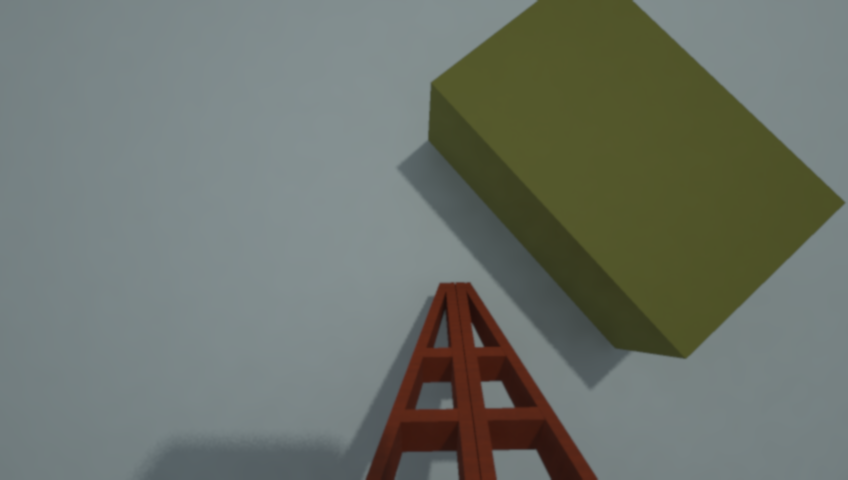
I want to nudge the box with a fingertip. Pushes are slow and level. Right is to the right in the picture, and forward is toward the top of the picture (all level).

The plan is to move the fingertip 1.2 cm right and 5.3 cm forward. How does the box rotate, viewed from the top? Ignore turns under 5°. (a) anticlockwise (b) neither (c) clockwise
c

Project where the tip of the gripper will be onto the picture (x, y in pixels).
(491, 112)
